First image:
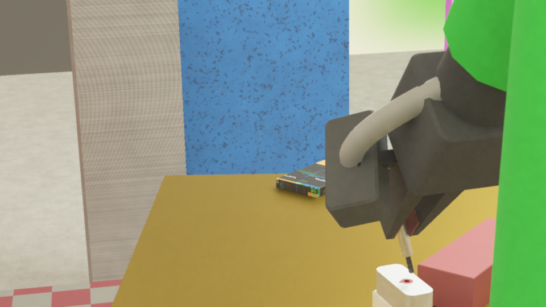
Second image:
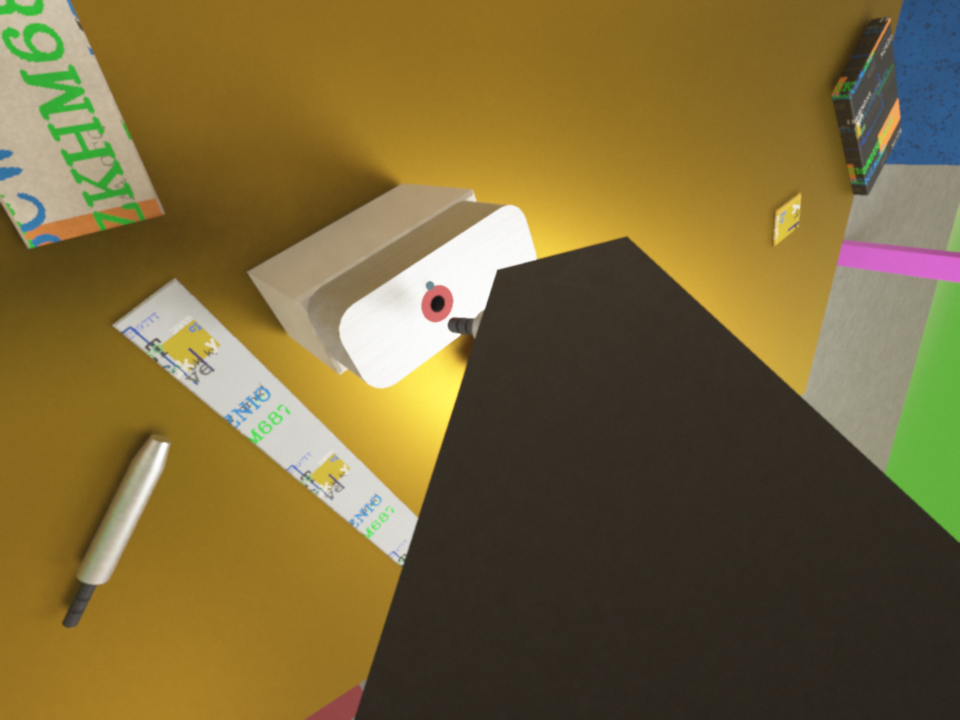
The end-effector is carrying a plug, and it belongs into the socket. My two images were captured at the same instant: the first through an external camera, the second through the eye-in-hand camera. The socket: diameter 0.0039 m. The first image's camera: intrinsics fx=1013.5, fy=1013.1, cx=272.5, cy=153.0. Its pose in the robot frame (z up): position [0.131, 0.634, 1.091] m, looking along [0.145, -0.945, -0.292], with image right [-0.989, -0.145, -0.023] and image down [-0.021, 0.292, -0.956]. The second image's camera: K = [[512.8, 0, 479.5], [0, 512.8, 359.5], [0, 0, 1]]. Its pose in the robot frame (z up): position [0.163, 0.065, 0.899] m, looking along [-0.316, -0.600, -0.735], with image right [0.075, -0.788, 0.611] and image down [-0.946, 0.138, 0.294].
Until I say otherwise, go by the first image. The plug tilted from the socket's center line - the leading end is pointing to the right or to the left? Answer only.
right
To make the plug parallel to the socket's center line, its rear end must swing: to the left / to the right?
right
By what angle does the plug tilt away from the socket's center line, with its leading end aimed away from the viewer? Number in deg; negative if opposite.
6.4
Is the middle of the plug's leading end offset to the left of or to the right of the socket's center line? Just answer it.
right
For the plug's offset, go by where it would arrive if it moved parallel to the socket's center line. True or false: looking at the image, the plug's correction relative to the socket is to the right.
False
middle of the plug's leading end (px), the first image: (411, 272)
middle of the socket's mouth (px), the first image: (406, 281)
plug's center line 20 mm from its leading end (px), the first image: (405, 246)
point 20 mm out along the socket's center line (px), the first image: (407, 253)
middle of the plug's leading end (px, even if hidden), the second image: (453, 324)
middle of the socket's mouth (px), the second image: (437, 303)
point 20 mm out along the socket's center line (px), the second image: (496, 326)
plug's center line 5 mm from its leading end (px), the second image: (465, 325)
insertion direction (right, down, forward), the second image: [-0.61, -0.29, 0.74]
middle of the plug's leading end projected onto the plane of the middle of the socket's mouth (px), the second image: (436, 317)
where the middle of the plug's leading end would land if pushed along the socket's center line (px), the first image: (411, 281)
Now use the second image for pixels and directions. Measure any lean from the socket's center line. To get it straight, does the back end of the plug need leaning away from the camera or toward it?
Away from the camera
